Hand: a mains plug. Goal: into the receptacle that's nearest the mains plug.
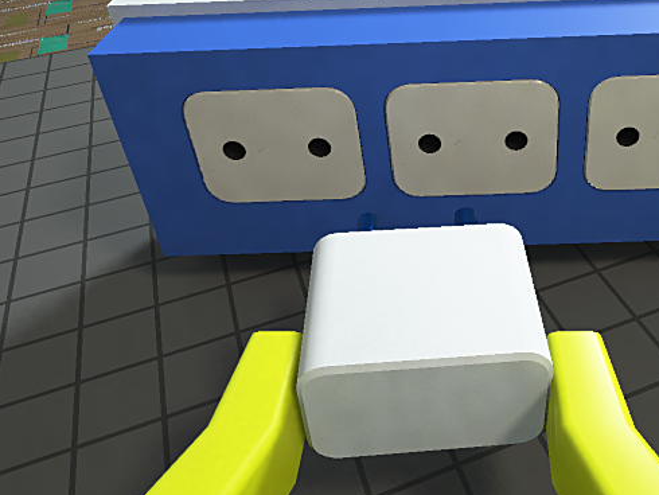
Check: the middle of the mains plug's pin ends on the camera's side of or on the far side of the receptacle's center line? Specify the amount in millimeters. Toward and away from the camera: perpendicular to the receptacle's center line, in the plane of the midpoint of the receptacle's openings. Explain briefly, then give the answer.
Tip at (416, 216), receptacle at (472, 142)
Gap along the axis ≈ 22.0 mm
Pushed straight in, it lands at (422, 153)
Its miss has a component of 13.0 px away from the camera
Scale that way ≈ 3.76 px/mm
Offset = 13.0 / 3.76 = 3.5 mm
So: 3.5 mm to the far side

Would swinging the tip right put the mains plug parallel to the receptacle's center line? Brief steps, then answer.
Tip at (416, 216)
30 mm back along its center line: (423, 334)
If it were straight, that would be at (407, 335)
The difference has a component of 16.6 px right
At about 6.2 px/mm, that's 16.6 / 6.2 = 2.7 mm
Its rear end leans asin(2.7 / 30) = 5° that way, so its tip points left
So: yes

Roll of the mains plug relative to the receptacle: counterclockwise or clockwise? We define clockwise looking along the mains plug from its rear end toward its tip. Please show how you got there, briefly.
Across its tip, its midline runs from (357, 220) to (475, 213)
Matched to the receptacle, that would run from (357, 222) to (475, 211)
So it's rolled about 2° clockwise
So: clockwise

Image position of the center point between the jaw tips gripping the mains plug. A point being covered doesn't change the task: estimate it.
(427, 365)

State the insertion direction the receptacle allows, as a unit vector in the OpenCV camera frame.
[0.00, -0.57, 0.82]

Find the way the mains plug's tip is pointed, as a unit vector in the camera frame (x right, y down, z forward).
[-0.09, -0.57, 0.82]
